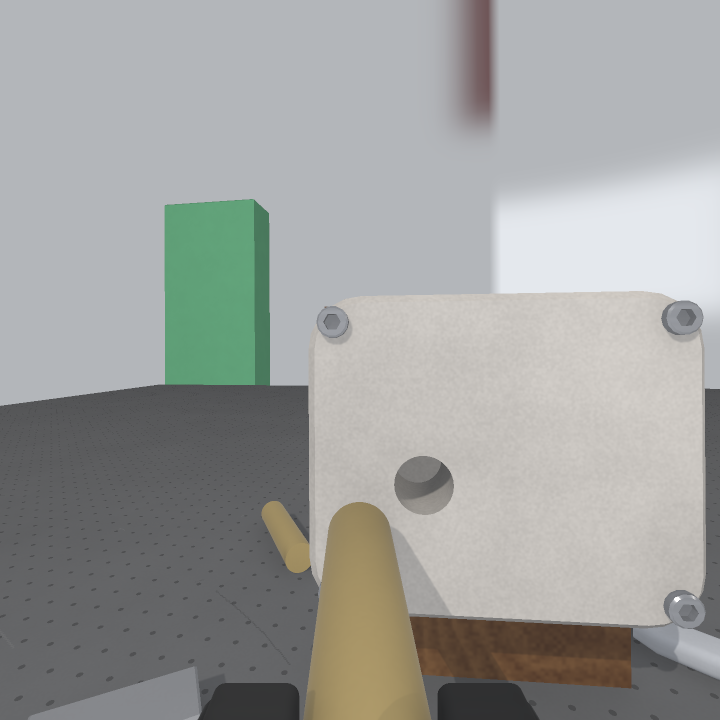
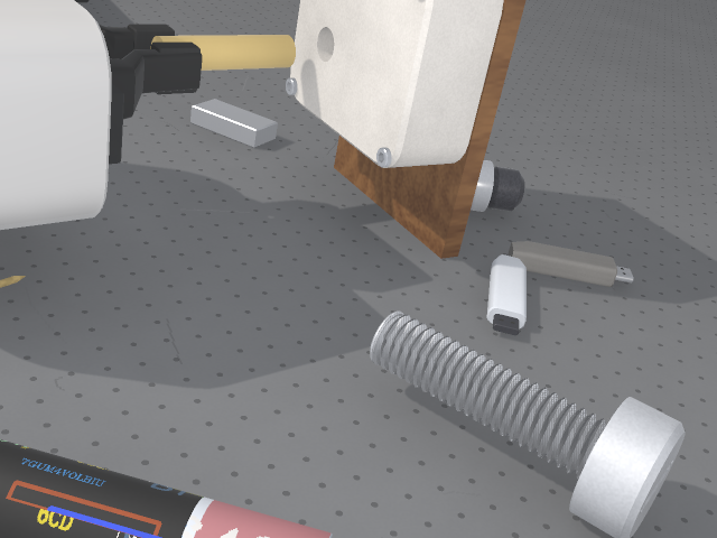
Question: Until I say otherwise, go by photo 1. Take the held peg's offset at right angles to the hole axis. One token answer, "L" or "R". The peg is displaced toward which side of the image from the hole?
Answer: L

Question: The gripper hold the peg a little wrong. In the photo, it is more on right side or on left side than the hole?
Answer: Left side

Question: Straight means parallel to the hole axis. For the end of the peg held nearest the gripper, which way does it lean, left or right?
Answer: right

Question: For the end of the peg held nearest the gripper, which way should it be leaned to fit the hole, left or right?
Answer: left

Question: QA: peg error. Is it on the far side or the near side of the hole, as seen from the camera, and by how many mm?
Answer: Far side, 6.4 mm

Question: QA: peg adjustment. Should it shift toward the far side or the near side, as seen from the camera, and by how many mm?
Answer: Near side, 6.4 mm
